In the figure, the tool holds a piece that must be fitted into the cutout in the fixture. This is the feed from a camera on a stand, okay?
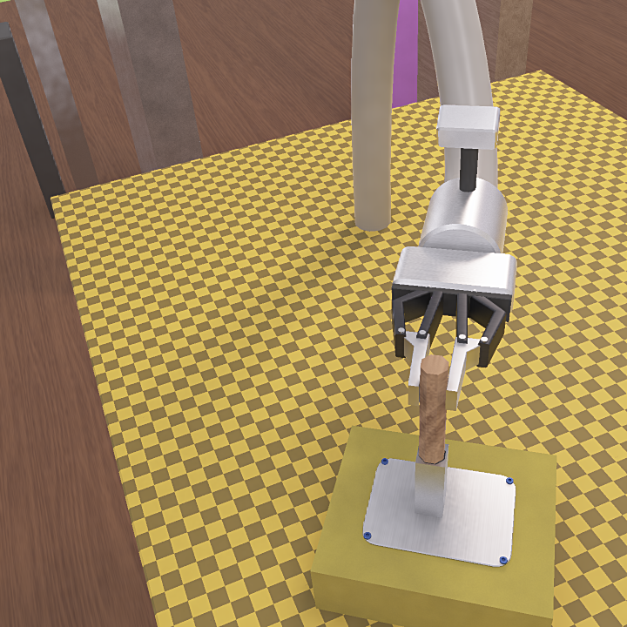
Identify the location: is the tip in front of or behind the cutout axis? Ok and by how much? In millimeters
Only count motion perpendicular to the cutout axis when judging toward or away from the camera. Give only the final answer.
0 mm
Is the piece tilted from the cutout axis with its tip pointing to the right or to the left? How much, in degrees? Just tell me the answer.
0°
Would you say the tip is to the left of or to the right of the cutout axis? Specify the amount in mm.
0 mm
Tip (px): (431, 453)
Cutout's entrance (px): (432, 453)
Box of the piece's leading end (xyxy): [419, 443, 444, 463]
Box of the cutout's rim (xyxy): [418, 443, 445, 464]
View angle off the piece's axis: 39°
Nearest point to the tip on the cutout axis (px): (432, 453)
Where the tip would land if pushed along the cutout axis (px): (431, 453)
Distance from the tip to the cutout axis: 0 mm
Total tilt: 0°
